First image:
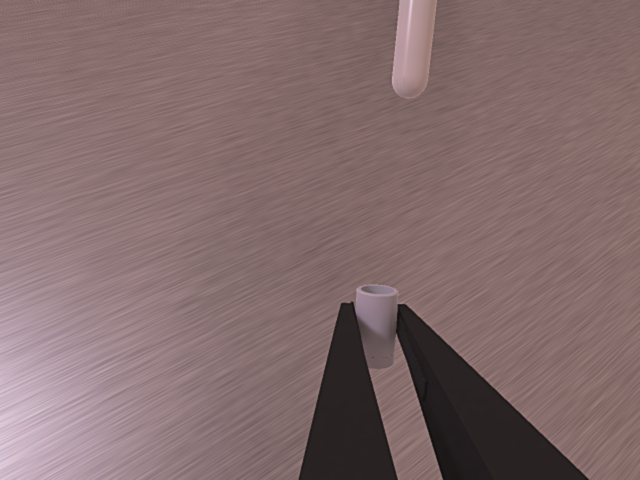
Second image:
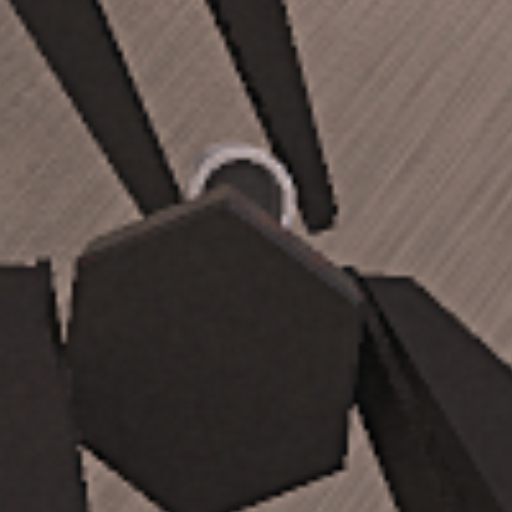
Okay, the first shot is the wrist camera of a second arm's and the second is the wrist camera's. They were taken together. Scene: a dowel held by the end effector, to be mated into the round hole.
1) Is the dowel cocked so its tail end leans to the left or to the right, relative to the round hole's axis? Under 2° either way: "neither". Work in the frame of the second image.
left
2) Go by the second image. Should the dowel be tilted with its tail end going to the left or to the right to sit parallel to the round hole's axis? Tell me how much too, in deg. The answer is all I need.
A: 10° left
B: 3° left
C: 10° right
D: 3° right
D
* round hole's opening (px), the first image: (377, 289)
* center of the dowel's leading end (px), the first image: (407, 97)
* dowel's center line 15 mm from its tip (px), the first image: (413, 45)
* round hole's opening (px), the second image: (242, 201)
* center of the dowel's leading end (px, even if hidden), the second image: (215, 251)
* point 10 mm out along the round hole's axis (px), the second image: (246, 206)
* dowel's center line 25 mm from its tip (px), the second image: (214, 275)
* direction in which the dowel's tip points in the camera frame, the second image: [0.13, 0.08, 0.99]
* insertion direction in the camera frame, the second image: [0.08, 0.08, 0.99]
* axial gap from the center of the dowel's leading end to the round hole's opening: 61.3 mm
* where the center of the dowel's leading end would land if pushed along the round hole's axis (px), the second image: (194, 208)
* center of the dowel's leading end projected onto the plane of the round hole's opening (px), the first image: (396, 291)
